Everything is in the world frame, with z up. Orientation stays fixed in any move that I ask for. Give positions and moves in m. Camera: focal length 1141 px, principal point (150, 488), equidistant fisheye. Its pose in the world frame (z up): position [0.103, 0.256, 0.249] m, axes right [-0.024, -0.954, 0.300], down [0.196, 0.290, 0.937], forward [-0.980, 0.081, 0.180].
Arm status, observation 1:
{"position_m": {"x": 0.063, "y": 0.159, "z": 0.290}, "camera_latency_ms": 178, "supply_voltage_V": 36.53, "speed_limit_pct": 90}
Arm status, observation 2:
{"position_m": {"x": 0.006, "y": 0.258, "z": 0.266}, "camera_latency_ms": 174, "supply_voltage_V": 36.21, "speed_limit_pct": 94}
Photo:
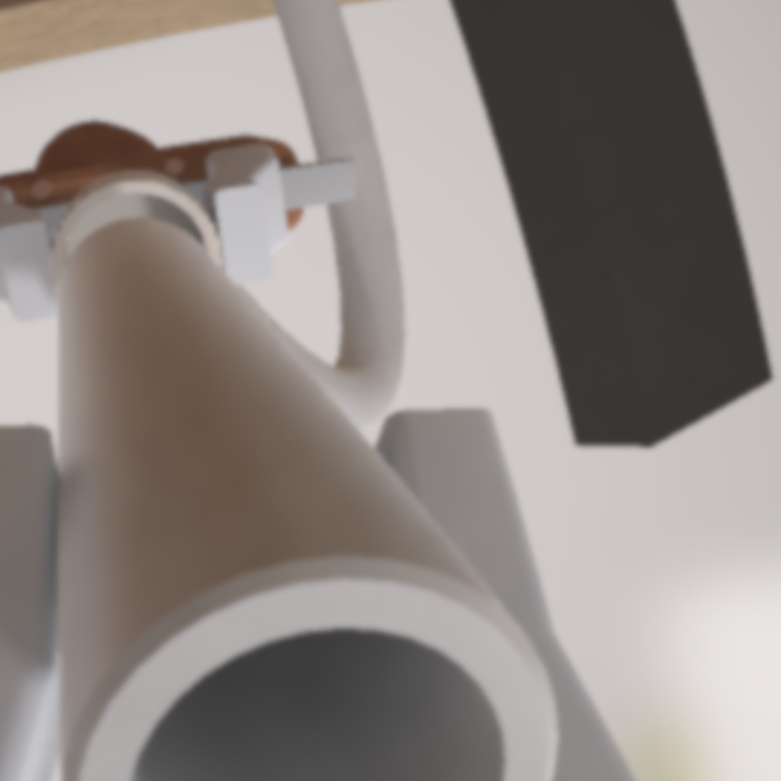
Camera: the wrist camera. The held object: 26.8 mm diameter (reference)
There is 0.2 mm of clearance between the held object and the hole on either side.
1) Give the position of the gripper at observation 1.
{"x": 0.063, "y": 0.159, "z": 0.290}

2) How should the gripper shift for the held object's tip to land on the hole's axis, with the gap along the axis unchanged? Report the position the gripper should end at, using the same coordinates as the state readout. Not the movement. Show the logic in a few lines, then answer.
Now at {"x": 0.006, "y": 0.258, "z": 0.266}
Move by {"x": 0.000, "y": 0.000, "z": -0.002}
x: 0.006 + 0.000 = 0.006
y: 0.258 + 0.000 = 0.258
z: 0.266 - 0.002 = 0.264
=> {"x": 0.006, "y": 0.258, "z": 0.264}
